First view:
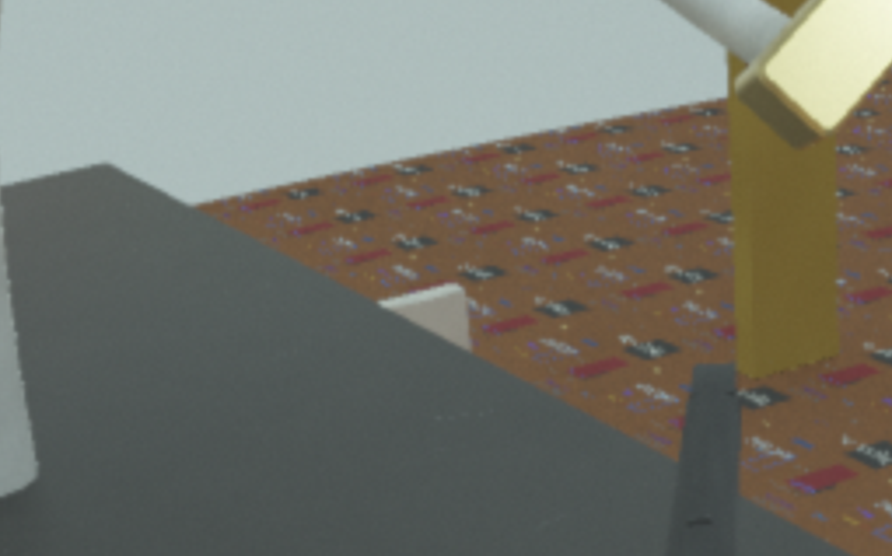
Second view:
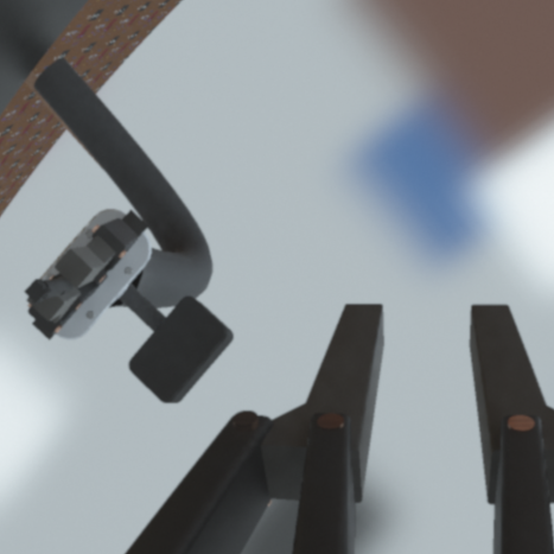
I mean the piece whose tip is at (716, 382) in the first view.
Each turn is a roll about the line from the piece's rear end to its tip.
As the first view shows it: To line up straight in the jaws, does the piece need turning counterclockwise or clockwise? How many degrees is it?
clockwise, 4°

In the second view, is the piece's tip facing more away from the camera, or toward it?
toward
